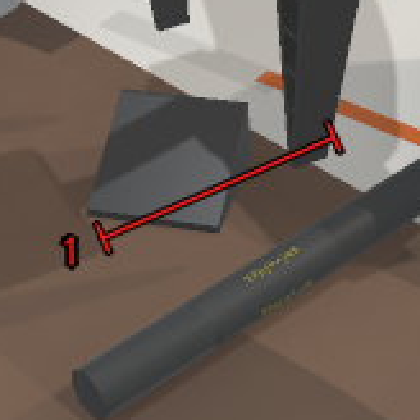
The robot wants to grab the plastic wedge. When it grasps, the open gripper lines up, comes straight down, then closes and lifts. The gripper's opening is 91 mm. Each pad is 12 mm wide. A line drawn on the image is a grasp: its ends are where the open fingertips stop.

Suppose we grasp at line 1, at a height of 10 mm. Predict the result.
It slips out of the fingers as they lift.
